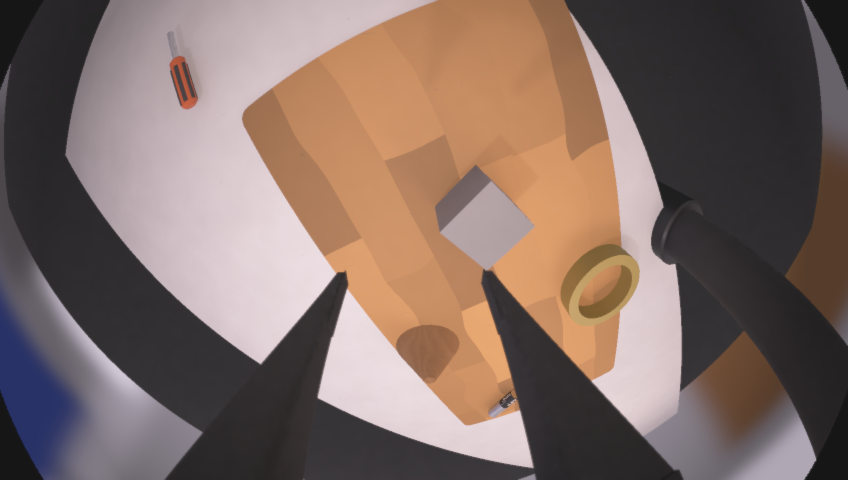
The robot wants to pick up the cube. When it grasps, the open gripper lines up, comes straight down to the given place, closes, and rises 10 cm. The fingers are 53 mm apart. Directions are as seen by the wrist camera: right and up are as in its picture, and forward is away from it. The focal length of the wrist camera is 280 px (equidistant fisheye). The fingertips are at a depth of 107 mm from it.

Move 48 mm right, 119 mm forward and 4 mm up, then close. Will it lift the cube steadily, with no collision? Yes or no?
No

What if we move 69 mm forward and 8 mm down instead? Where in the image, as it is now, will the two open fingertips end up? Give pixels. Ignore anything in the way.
[376, 275] and [459, 274]

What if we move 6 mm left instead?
[332, 277] and [465, 276]

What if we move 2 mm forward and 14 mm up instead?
[348, 241] and [481, 240]

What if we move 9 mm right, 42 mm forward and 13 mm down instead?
[385, 290] and [482, 288]

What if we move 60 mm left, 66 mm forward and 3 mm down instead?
[289, 266] and [365, 267]

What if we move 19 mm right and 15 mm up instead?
[395, 240] and [527, 238]

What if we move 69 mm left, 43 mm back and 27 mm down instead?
[156, 352] and [266, 381]

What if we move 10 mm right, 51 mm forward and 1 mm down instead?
[388, 267] and [481, 265]
